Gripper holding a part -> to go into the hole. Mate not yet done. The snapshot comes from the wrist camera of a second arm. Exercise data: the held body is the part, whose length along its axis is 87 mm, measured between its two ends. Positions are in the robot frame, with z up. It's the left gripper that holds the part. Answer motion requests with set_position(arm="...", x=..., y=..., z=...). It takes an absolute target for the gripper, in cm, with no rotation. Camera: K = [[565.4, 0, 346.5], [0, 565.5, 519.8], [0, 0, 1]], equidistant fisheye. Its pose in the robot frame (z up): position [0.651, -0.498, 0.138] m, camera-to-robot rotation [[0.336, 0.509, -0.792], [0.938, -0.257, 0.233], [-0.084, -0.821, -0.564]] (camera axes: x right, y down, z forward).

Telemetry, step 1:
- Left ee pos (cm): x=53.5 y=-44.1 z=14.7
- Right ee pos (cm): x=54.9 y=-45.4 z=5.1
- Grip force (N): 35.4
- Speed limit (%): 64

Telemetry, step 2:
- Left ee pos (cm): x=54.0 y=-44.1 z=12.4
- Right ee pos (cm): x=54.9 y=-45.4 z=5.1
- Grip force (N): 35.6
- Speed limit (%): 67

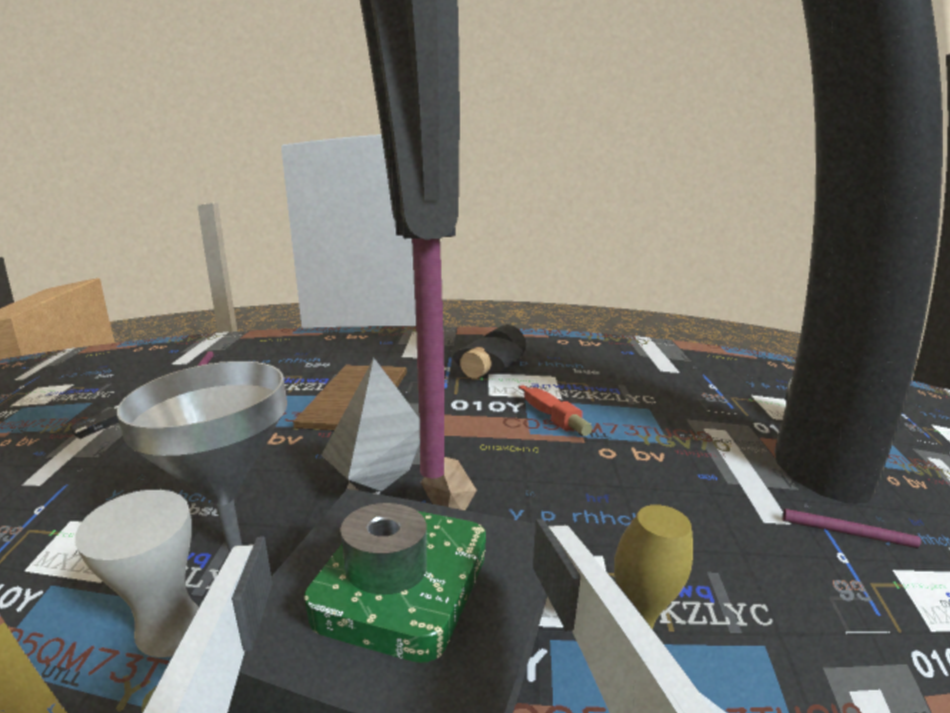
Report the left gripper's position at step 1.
x=53.5 y=-44.1 z=14.7
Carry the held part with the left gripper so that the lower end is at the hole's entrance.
set_position(arm="left", x=54.1, y=-45.6, z=11.3)
